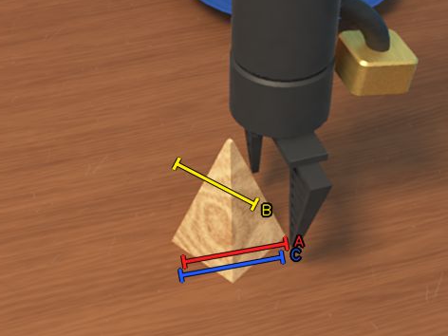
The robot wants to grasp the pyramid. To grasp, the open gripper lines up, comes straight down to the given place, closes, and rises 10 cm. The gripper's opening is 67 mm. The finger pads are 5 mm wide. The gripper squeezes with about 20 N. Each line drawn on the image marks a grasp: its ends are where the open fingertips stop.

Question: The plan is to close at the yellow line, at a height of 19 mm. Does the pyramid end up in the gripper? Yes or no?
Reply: No
